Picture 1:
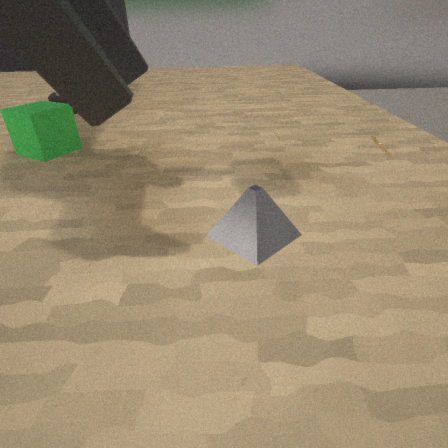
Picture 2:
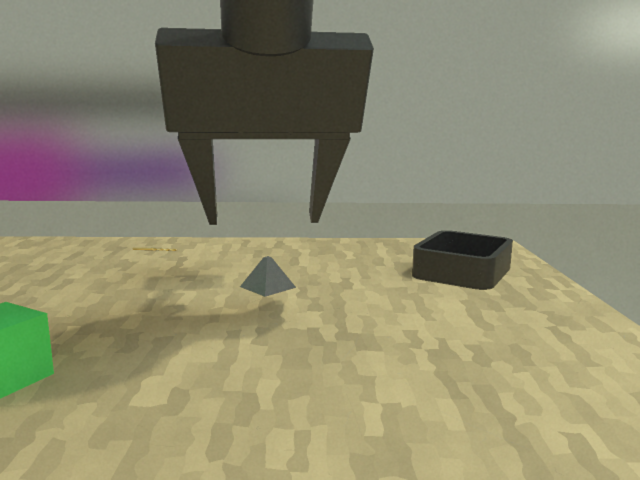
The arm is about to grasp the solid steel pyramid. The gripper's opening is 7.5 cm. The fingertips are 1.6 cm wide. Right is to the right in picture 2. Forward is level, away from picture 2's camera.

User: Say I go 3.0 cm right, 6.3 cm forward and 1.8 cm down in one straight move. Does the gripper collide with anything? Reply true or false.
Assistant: false
